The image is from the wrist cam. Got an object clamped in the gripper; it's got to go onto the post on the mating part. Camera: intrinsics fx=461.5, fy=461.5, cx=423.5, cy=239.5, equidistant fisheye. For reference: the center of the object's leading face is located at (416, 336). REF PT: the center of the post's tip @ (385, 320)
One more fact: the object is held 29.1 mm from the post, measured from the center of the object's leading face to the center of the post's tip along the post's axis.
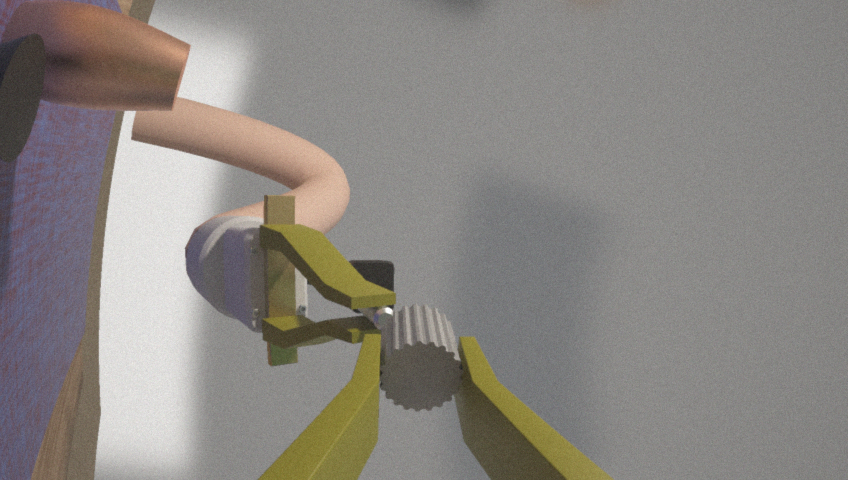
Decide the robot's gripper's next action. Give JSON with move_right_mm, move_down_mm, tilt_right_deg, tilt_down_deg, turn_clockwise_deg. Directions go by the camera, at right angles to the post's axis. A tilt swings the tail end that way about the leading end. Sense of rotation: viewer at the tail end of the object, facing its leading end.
{"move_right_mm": -1.7, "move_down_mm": 1.4, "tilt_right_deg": 16, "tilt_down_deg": -13, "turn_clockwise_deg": 0}
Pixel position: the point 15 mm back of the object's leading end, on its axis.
(419, 363)
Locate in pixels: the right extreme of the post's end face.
(393, 319)
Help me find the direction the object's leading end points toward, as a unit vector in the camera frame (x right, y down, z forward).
[-0.06, -0.28, 0.96]
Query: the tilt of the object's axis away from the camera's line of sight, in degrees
28
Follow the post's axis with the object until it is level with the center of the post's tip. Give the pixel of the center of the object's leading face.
(390, 316)
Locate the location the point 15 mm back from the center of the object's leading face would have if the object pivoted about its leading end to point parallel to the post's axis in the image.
(435, 350)
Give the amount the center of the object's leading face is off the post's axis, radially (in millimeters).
2
